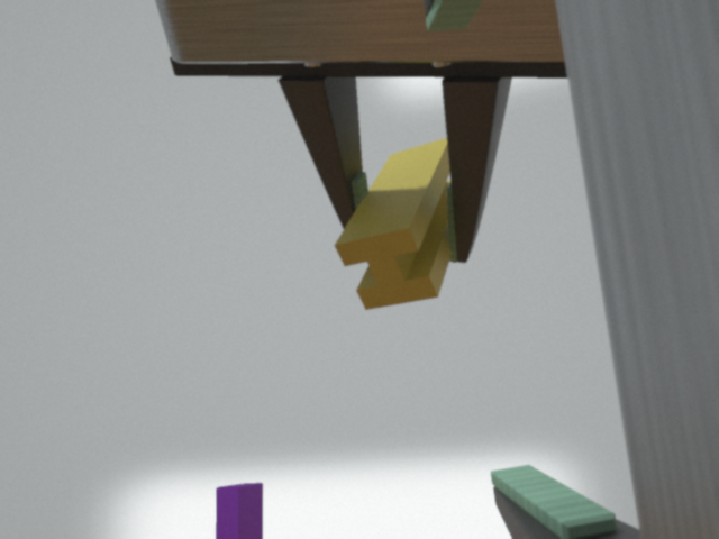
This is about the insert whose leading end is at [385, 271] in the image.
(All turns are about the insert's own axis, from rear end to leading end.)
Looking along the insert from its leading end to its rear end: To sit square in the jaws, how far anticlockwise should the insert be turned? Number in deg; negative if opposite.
-17
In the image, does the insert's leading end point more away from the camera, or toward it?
Toward
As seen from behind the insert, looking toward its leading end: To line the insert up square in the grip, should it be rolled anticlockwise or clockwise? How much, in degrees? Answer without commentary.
Anticlockwise, 17 degrees
